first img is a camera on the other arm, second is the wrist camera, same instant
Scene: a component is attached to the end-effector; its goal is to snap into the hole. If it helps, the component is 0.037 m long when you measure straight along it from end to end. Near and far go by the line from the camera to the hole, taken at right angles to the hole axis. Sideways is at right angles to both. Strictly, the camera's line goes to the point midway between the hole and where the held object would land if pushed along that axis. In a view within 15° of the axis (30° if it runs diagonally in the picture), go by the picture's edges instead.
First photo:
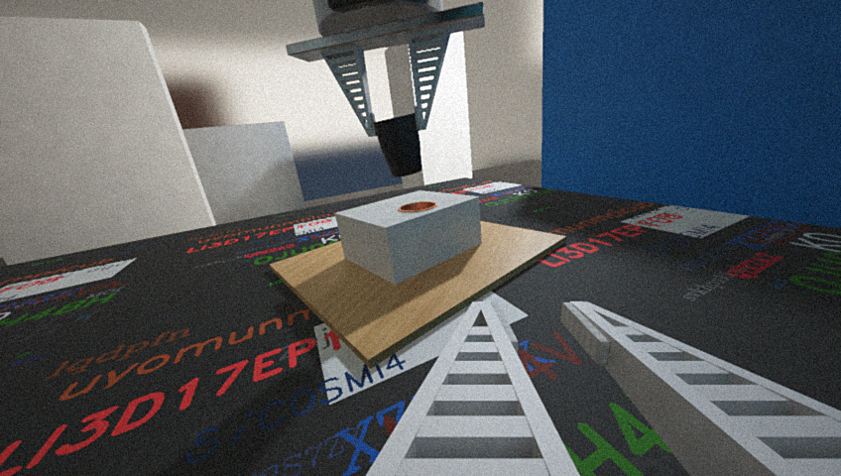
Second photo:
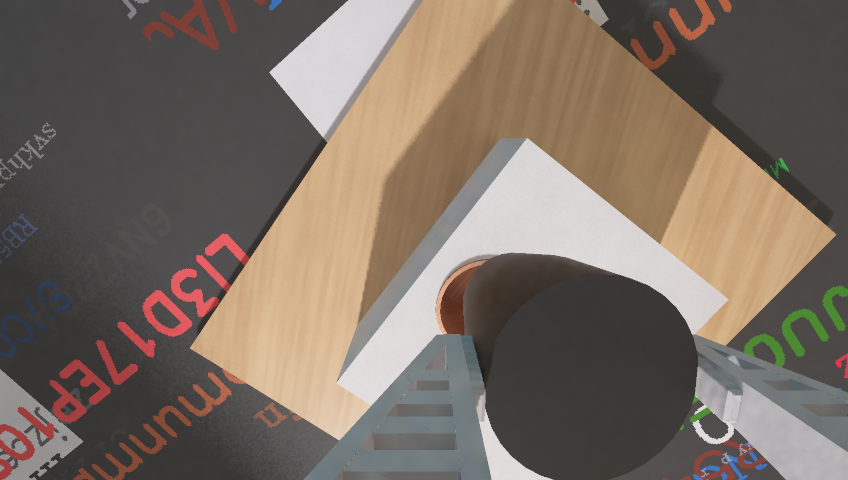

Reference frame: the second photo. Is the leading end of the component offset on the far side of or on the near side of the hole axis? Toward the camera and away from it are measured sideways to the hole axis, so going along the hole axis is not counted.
near side
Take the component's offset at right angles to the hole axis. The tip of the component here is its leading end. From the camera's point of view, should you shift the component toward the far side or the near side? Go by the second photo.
The far side
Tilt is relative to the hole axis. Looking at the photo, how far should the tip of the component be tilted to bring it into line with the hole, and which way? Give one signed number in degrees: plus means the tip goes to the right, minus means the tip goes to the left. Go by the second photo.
6.1°
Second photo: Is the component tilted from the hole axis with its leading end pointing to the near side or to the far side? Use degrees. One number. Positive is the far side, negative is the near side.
3.1
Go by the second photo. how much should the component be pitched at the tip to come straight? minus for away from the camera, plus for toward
+3.1°
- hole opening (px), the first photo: (417,206)
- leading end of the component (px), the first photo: (407,172)
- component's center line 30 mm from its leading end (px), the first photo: (396,128)
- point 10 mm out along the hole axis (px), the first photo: (416,193)
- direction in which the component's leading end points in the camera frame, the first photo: [0.20, 0.90, 0.38]
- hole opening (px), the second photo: (487,310)
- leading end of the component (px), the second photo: (511,300)
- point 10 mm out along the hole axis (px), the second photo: (493,325)
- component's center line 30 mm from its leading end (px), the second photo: (569,359)
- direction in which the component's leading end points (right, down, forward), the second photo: [-0.07, -0.14, 0.99]
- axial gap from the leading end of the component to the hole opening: 28 mm
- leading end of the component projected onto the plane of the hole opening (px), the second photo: (491,263)
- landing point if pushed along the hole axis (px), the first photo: (412,210)
